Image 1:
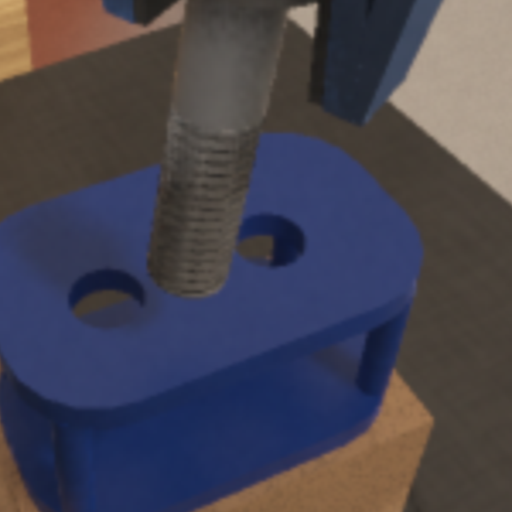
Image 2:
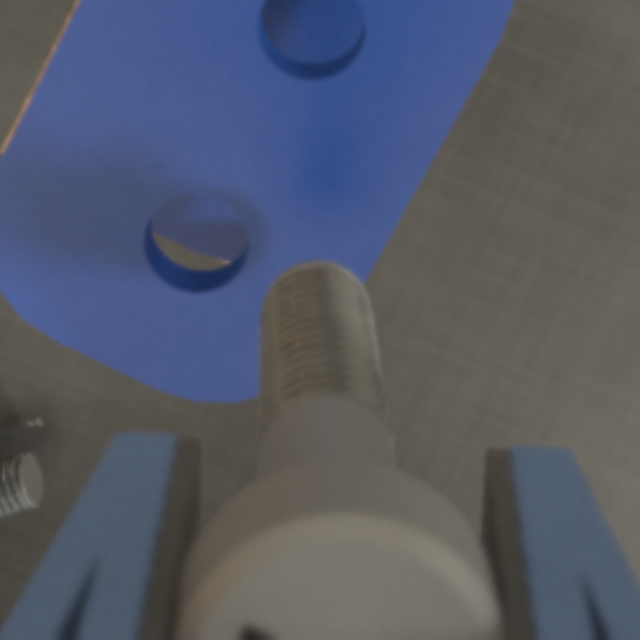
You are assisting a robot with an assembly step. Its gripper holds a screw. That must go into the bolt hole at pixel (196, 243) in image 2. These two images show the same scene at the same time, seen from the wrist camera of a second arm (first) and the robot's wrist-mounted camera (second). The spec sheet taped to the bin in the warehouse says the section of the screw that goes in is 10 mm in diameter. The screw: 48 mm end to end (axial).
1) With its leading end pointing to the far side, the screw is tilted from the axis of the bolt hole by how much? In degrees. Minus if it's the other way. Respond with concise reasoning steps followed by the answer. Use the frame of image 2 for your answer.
If it were straight, the screw would be seen about 29° from end-on
It's seen about 24° from end-on
Its tail end leans 29 - 24 = 5° to the near side, so its leading end points to the far side
Final answer: +5
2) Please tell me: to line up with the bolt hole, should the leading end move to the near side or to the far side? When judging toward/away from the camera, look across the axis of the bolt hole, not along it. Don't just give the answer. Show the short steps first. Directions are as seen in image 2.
Image 2: leading end at [316, 311], bolt hole at [196, 243]
Image 1: leading end at [186, 269], bolt hole at [106, 297]
Let g be the gap along the axis, d the offset away from image 2's camera, and s the offset to the right in image 2
s ≈ 12.1 mm
In image 2 it looks 3.1 mm out along the axis: 0.46 g + 0.88 d - 0.08 s = 3.1
In image 1 it looks 2.9 mm out along the axis: 0.64 g - 0.49 d - 0.59 s = 2.9
Solving: g = 13.7 mm, d = -2.6 mm
Final answer: Far side
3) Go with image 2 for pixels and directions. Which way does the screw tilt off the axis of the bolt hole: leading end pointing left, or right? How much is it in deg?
Left, 3°
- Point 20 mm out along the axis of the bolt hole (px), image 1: [101, 190]
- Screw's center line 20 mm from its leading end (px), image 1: [211, 139]
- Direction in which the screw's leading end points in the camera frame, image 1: [-0.07, 0.75, 0.66]
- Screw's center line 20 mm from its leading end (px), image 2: [323, 427]
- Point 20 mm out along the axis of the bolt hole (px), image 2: [167, 355]
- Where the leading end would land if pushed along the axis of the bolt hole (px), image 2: [321, 239]
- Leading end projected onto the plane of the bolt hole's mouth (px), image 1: [184, 340]
